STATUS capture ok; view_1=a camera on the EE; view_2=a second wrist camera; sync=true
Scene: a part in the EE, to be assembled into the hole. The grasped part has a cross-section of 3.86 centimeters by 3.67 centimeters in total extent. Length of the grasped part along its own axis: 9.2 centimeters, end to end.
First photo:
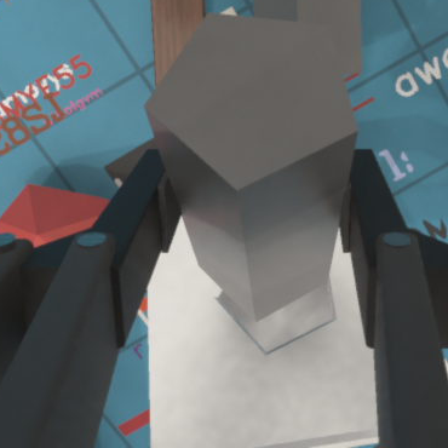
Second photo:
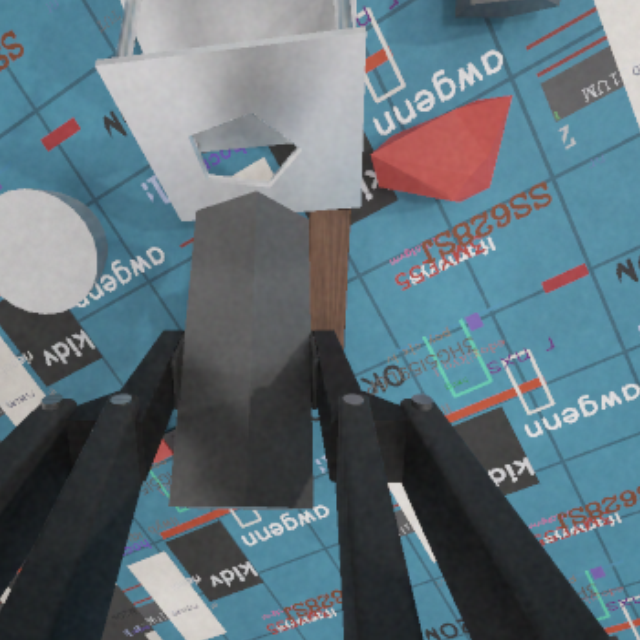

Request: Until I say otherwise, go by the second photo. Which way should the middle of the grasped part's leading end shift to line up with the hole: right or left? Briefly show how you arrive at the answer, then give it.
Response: Tip at (251, 224), hole at (244, 155)
Gap along the axis ≈ 29.1 mm
Pushed straight in, it lands at (252, 159)
Its miss has a component of 8.7 px right
Scale that way ≈ 2.67 px/mm
Offset = 8.7 / 2.67 = 3.3 mm
=> left
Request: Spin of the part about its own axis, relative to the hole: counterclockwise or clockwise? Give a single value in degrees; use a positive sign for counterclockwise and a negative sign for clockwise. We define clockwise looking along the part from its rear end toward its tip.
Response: 3
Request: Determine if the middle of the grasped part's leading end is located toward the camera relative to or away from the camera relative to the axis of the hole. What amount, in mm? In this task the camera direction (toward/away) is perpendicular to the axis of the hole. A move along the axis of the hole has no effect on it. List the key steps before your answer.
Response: The second photo: tip at (251, 224), hole at (244, 155)
The first photo: tip at (265, 253), hole at (278, 288)
Let g be the gap along the axis, d the offset away from the second photo's camera, and s the offset to the right in the second photo
s ≈ 3.3 mm
In the second photo it looks 23.5 mm out along the axis: 0.77 g + 0.64 d - 0.01 s = 23.5
In the first photo it looks 10.3 mm out along the axis: 0.27 g + 0.95 d + 0.15 s = 10.3
Solving: g = 28.8 mm, d = 2.1 mm
=> away, 2.1 mm
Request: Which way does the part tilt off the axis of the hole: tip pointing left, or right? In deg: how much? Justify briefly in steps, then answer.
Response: Tip at (251, 224)
50 mm back along its center line: (246, 361)
If it were straight, that would be at (249, 361)
The difference has a component of 3.0 px left
At about 3.22 px/mm, that's 3.0 / 3.22 = 0.9 mm
Its rear end leans asin(0.9 / 50) = 1° that way, so its tip points right
=> right, 1°
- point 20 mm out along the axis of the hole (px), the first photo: (277, 270)
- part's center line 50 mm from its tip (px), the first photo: (261, 184)
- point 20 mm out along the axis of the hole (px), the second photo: (242, 200)
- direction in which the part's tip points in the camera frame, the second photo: [0.01, -0.91, 0.42]
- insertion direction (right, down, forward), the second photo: [0.00, -0.91, 0.42]
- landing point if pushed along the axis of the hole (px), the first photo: (269, 281)
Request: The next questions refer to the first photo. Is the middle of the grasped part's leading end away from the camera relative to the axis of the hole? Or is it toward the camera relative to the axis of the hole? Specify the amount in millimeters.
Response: away, 2.5 mm
